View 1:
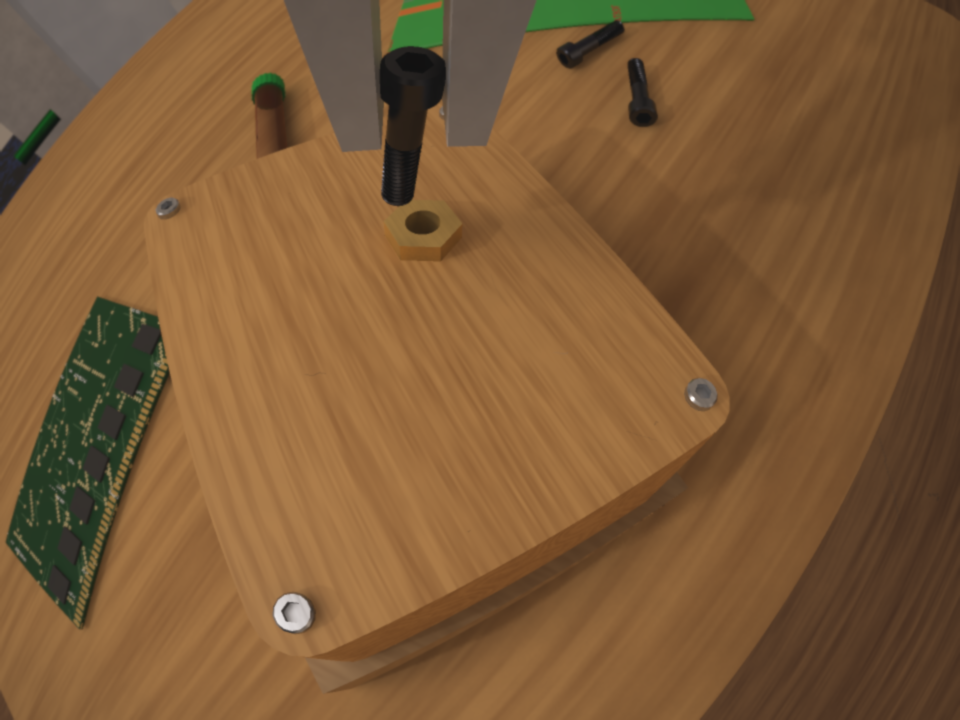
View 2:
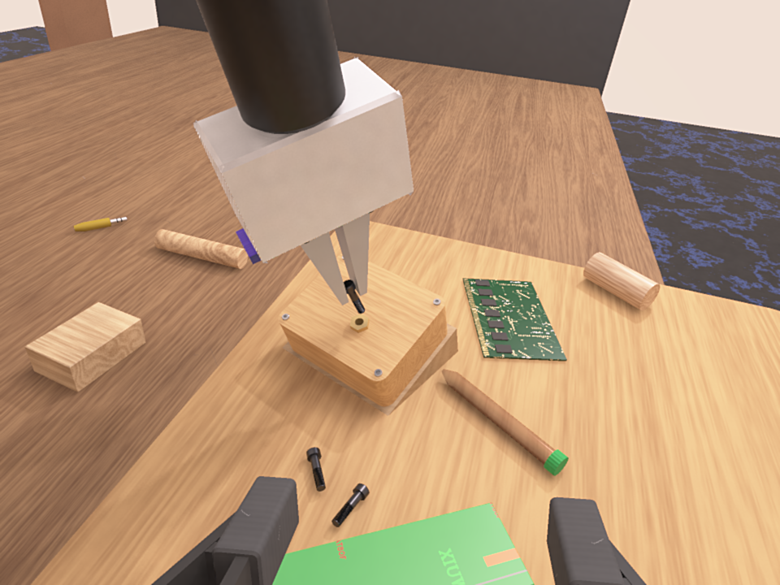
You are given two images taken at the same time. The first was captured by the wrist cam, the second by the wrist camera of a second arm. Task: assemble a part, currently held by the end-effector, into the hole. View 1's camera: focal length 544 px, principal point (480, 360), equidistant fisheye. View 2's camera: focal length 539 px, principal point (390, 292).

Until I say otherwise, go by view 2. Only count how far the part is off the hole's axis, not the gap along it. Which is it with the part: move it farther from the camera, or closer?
Move it closer to the camera, 2 mm.
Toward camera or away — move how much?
2 mm toward the camera.
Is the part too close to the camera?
No.
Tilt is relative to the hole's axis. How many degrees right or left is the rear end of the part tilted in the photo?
9° left.
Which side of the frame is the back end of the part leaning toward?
Left
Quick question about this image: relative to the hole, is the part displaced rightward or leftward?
It's displaced rightward.
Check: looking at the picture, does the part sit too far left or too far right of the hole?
Too far right
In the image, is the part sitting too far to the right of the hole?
Yes
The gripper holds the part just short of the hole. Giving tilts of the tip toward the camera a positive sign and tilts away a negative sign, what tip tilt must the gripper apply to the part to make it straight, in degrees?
-8°
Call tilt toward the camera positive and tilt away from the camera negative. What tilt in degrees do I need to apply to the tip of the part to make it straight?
-8°
